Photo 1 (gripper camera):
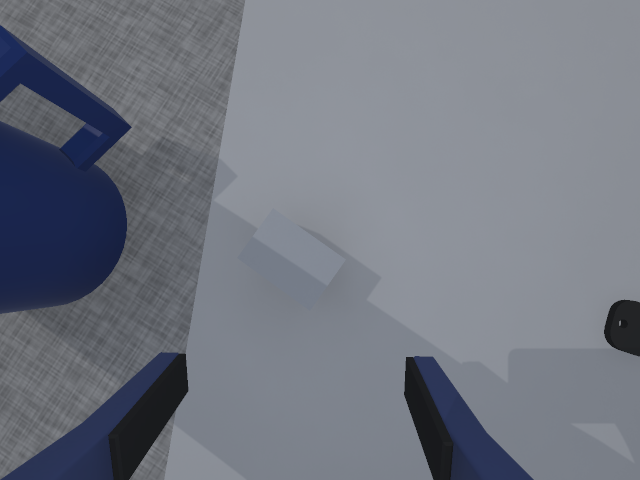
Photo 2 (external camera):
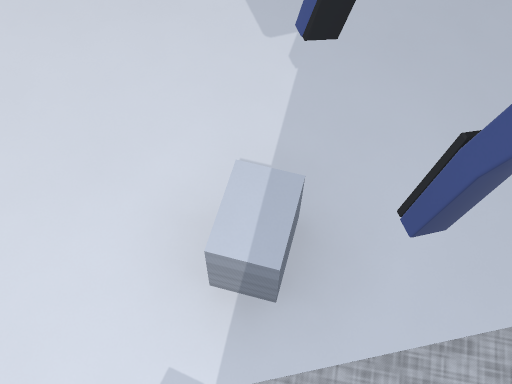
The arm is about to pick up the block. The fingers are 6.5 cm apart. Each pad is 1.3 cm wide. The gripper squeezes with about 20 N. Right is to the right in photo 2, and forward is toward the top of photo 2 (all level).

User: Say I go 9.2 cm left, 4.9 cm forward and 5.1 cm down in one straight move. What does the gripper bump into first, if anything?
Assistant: The block
